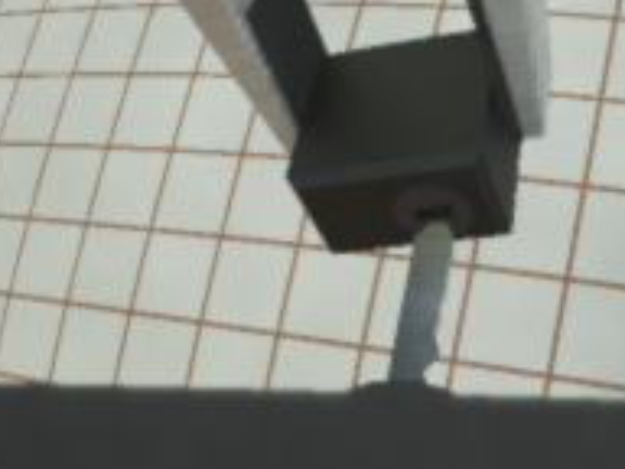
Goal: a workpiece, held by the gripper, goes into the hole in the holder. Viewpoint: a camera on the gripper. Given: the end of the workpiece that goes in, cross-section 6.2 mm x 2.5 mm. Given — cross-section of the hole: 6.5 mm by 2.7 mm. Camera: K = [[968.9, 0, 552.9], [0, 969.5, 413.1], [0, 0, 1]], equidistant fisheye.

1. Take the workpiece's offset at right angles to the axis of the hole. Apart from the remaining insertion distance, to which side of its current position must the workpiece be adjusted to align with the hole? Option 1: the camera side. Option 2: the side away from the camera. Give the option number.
2
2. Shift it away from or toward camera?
Away
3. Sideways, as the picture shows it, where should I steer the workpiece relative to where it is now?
Further left
